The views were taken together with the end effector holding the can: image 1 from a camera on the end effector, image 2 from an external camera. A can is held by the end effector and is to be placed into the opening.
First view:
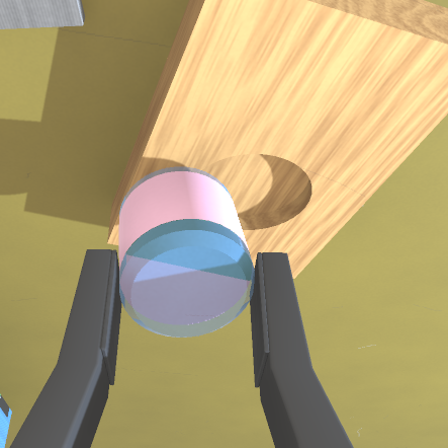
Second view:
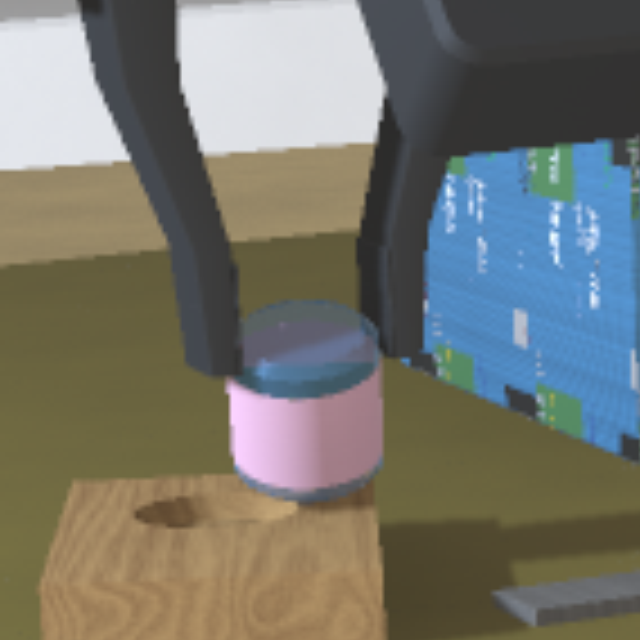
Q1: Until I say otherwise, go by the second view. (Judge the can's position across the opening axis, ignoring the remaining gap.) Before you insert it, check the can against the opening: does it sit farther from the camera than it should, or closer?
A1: Farther

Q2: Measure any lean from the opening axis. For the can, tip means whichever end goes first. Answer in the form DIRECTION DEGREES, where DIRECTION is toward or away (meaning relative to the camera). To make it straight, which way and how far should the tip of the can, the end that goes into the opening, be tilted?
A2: toward 22

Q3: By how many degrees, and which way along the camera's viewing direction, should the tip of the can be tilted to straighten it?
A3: 22° toward the camera

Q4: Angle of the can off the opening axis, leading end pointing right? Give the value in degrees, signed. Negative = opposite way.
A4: 1
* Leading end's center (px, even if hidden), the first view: (176, 212)
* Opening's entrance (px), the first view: (250, 195)
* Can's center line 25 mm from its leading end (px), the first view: (188, 286)
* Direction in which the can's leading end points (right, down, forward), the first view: [-0.11, -0.49, 0.87]
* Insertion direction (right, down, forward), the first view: [0.01, -0.76, 0.64]
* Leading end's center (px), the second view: (309, 468)
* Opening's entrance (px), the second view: (215, 510)
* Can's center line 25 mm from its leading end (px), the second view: (302, 342)
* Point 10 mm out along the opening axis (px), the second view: (212, 452)
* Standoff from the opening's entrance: 6 mm
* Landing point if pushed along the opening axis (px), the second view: (310, 500)
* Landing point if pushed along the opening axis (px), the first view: (177, 192)

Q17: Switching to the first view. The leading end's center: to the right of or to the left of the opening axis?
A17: Left

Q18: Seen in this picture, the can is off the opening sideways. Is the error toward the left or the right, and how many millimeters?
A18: Toward the left, 17 mm
